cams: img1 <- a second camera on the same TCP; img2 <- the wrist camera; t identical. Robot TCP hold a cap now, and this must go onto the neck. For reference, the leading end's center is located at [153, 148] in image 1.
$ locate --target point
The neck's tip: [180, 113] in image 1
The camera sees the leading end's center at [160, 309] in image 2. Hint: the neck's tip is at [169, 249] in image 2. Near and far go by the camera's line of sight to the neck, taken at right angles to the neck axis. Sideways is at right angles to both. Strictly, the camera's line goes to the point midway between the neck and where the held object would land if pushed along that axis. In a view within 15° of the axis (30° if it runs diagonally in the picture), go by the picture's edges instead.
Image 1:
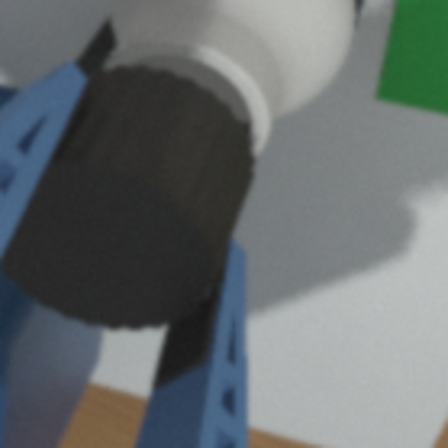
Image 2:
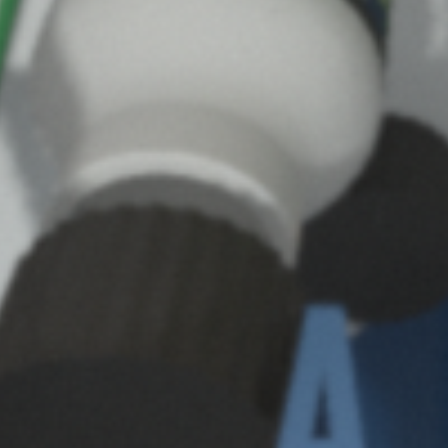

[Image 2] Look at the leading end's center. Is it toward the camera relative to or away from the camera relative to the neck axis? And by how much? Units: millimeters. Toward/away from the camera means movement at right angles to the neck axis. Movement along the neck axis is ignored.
2 mm away
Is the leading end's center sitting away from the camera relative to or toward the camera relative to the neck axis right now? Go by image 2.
away
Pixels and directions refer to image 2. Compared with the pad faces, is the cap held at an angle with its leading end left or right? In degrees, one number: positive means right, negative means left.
0
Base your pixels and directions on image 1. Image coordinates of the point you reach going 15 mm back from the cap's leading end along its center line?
[118, 215]
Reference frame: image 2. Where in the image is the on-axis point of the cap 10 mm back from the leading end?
[143, 374]
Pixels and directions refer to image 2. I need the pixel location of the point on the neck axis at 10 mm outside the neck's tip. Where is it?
[153, 309]
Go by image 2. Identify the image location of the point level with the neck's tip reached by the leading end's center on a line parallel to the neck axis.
[172, 263]
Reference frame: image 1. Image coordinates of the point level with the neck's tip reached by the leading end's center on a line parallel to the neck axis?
[169, 118]
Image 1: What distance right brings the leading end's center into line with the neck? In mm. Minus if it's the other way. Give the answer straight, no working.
1
